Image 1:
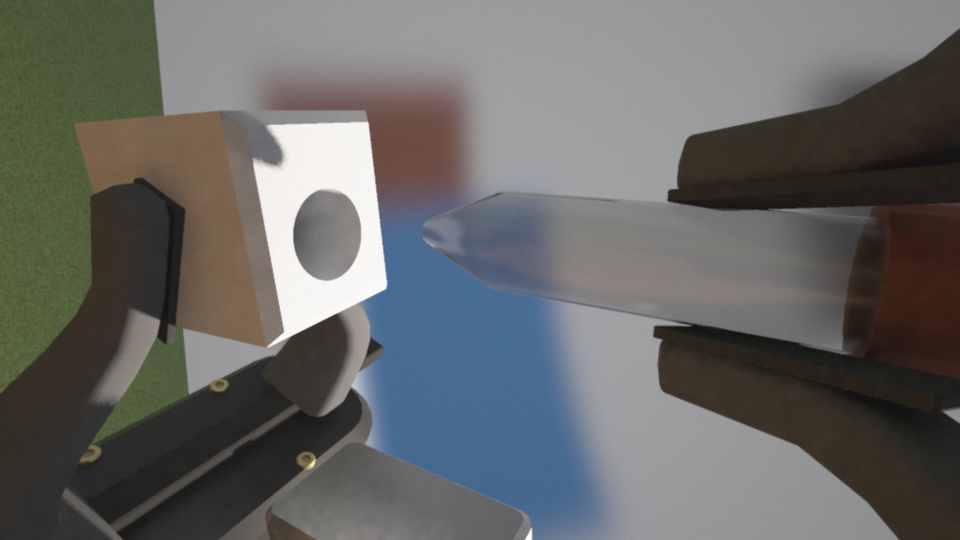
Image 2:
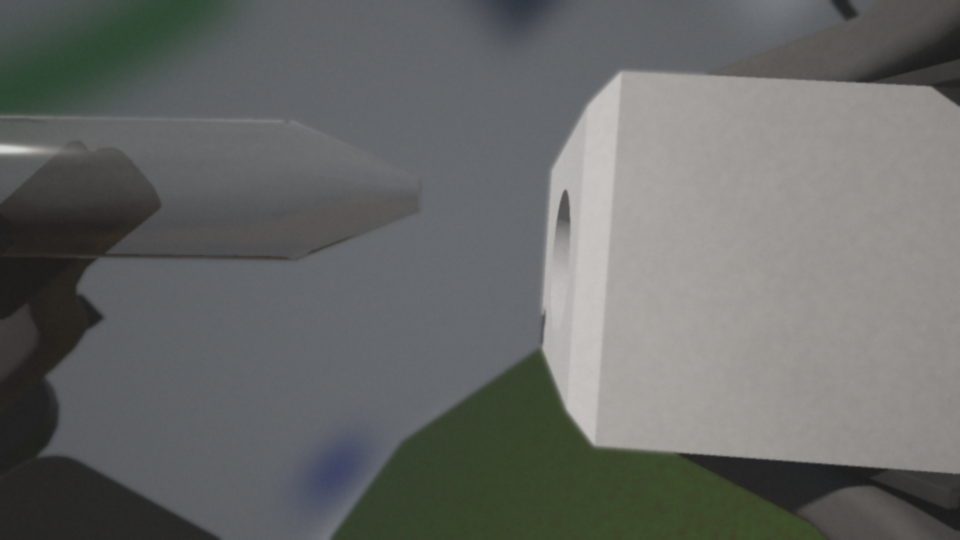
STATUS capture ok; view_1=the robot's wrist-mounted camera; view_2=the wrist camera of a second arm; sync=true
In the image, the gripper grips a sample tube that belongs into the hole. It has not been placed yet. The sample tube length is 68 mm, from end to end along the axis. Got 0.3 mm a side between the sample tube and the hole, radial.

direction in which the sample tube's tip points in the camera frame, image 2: [1.00, 0.01, 0.01]
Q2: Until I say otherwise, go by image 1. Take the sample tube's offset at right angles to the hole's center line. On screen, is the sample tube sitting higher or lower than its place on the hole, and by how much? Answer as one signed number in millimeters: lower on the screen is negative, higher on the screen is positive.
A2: +2 mm
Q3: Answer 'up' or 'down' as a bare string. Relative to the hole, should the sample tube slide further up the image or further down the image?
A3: down
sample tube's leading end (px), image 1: (428, 230)
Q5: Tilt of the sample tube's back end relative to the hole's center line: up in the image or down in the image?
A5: down
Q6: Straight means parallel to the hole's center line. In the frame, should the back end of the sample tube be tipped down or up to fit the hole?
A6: up
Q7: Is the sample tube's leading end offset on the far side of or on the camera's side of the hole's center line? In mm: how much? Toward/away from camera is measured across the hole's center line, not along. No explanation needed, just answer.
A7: 6 mm to the far side
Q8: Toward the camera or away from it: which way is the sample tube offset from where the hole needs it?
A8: Away
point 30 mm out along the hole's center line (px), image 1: (488, 247)
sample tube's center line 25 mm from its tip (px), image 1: (572, 249)
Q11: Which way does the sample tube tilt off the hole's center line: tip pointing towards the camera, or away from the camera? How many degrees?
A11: 2.0° away
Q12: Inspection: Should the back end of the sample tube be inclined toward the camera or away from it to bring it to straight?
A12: The back end should be inclined 2.0° away from the camera.
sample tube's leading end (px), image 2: (420, 194)
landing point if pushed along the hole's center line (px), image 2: (563, 202)
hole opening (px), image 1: (330, 234)
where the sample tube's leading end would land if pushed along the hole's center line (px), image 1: (355, 226)
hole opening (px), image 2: (559, 261)
